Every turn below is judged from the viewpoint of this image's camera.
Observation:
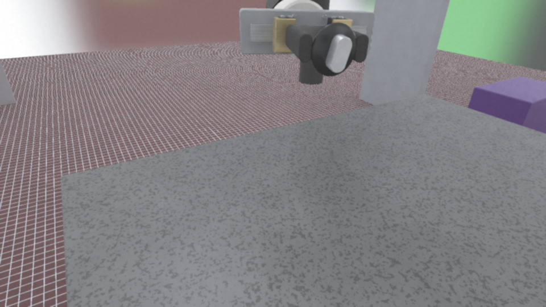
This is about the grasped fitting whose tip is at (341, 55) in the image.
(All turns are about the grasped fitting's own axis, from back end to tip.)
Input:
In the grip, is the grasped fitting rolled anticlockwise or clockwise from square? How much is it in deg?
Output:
12° clockwise
